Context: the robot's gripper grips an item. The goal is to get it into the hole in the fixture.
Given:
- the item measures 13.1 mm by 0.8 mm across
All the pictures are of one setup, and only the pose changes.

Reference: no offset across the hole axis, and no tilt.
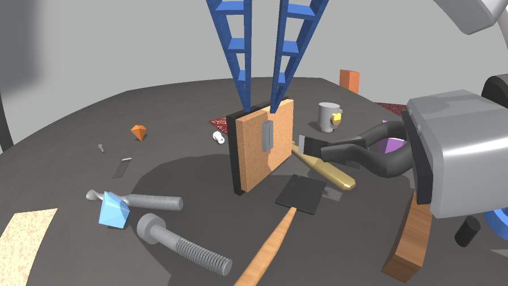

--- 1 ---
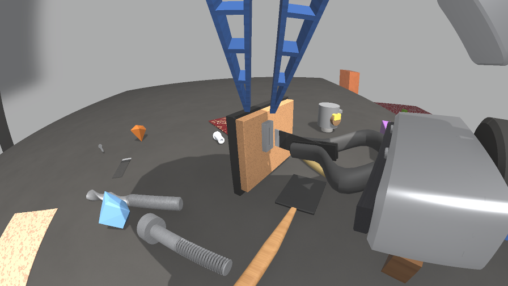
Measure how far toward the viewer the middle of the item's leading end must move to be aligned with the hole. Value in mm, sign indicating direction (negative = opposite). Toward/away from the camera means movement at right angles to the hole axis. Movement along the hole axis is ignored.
-2.2

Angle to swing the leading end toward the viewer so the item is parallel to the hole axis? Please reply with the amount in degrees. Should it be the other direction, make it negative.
8

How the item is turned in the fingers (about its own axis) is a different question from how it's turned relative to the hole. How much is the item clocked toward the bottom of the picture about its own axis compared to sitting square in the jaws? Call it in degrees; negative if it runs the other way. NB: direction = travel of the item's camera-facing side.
1

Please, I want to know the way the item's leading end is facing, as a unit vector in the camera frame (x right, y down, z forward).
[-0.70, -0.28, 0.66]

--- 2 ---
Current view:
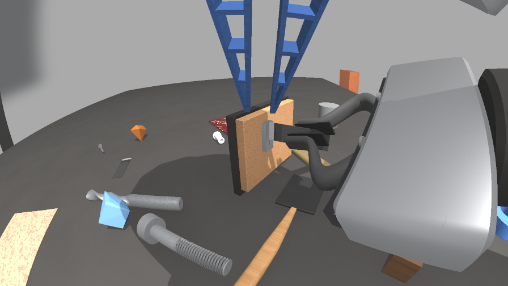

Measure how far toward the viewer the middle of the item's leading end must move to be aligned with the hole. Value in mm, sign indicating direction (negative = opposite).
-3.1

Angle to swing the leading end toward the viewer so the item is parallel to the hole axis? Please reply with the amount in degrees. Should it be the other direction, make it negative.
-5

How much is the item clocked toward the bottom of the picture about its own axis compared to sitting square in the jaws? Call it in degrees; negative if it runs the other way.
-32

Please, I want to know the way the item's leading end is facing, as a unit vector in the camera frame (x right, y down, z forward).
[-0.85, -0.19, 0.49]

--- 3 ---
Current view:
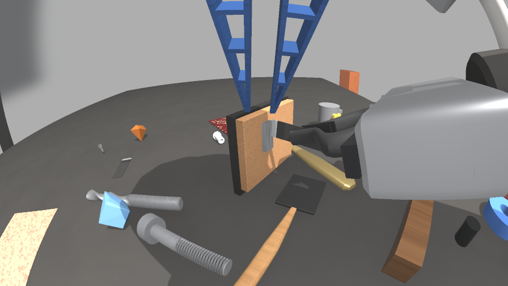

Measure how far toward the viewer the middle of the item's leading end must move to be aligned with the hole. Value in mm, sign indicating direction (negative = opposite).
-3.3

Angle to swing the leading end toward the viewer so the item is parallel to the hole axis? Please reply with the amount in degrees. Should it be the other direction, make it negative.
-7

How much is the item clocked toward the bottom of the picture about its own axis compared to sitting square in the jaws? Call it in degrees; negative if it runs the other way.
-1

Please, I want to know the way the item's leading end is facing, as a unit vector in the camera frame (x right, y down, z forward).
[-0.85, -0.28, 0.44]

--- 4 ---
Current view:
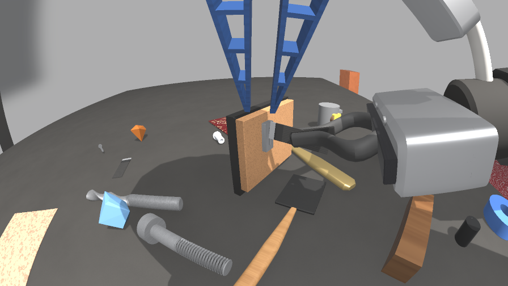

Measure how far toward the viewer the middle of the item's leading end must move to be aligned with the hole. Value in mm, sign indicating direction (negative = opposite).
-4.0

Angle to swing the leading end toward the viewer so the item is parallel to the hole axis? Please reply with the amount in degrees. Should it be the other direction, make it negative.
-12

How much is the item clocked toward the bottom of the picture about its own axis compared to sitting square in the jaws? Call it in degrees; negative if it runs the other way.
0

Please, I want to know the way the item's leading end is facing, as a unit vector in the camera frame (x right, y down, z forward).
[-0.89, -0.27, 0.37]

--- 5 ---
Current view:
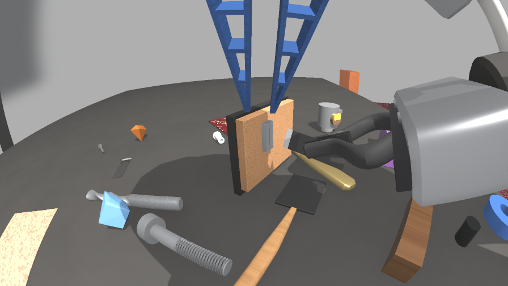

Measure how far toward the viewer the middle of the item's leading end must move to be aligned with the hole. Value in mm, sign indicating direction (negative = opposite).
-3.8

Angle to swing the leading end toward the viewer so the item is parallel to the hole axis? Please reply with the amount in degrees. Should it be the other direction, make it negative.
-3

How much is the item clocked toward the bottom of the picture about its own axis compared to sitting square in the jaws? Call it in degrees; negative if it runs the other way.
-17

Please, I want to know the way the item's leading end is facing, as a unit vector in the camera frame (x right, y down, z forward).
[-0.79, -0.33, 0.51]

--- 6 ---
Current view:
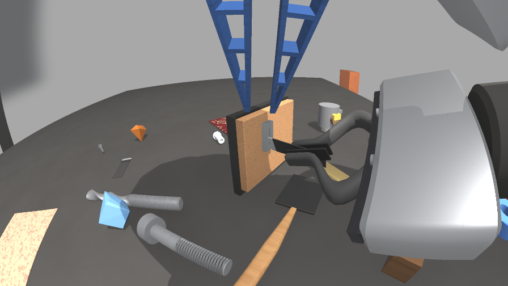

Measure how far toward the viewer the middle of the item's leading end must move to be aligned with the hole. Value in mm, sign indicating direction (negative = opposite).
-0.3

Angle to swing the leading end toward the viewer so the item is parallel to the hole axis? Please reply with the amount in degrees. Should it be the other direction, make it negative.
4

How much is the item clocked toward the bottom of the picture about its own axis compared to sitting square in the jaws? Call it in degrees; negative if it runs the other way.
0

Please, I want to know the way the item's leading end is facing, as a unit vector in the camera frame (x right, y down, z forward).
[-0.75, -0.25, 0.61]

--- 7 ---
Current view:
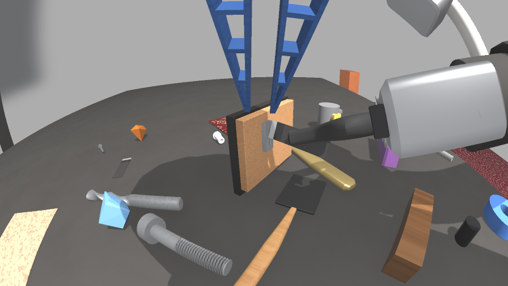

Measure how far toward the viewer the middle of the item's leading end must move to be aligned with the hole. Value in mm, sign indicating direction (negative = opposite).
-2.7

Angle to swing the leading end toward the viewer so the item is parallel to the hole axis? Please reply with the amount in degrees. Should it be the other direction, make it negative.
-3

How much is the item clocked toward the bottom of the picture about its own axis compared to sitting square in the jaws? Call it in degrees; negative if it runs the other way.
0

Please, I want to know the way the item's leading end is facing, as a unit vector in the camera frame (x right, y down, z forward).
[-0.80, -0.33, 0.50]
